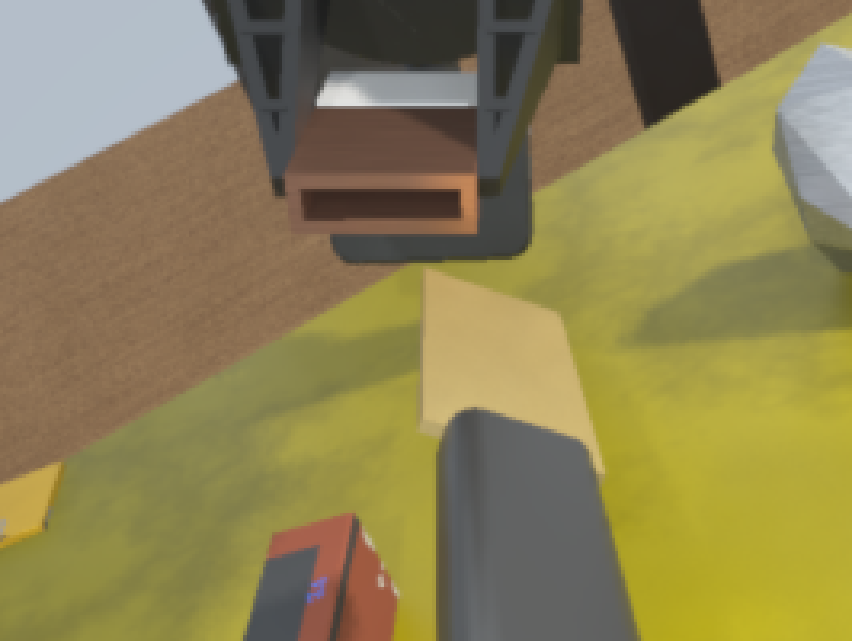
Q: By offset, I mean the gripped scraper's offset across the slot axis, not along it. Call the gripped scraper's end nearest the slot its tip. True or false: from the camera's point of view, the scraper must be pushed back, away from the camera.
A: False
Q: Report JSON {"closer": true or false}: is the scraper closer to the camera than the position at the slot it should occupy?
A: {"closer": false}
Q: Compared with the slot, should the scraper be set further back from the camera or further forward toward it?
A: Further forward
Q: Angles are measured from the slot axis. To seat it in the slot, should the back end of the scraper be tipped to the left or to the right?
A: left
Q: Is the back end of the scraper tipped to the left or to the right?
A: right
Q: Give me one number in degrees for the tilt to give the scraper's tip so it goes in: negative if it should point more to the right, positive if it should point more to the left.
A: -2°
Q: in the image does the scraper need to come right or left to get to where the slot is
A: left
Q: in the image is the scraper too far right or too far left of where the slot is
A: too far right
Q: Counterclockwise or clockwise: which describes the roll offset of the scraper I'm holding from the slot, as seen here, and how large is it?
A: Clockwise, 21°.
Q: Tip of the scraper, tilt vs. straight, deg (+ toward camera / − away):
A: -7°
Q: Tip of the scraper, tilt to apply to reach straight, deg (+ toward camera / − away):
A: 7°
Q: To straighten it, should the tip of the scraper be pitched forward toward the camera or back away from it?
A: The tip should be pitched forward toward the camera.
